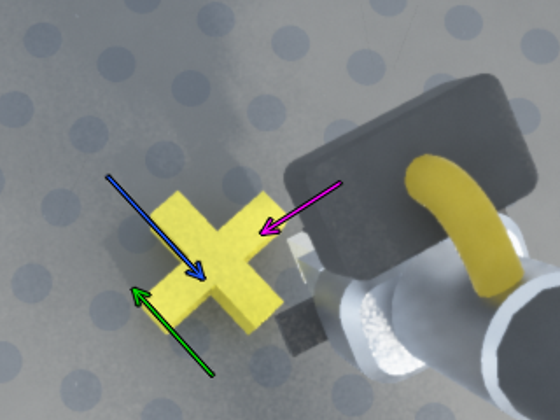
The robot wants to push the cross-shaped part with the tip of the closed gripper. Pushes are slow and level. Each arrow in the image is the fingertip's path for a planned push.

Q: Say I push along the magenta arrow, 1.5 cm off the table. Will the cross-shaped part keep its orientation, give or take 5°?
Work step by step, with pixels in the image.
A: The push goes from (339, 183) to (262, 233).
In the image, it goes mostly left.
The center of mass is at (213, 264).
The push's line passes through the center of mass.
Pushing left, through the center of mass, slides it with almost no turn.
Answer: Yes
